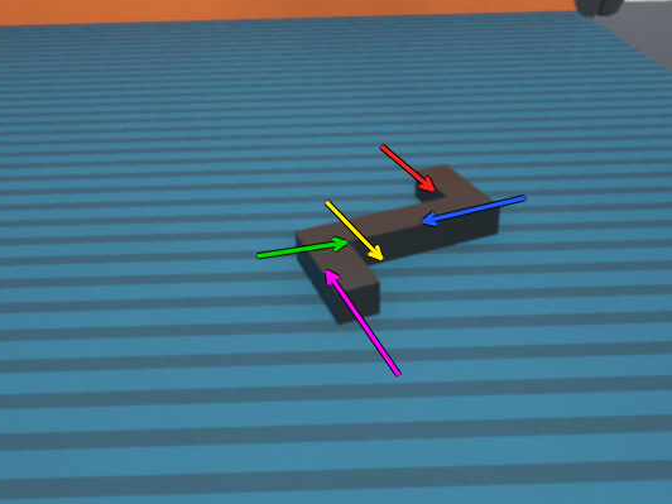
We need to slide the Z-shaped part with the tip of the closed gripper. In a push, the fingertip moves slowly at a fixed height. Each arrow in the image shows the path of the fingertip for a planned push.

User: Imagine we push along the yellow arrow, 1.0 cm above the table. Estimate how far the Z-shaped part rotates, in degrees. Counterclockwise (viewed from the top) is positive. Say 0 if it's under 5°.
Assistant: 32
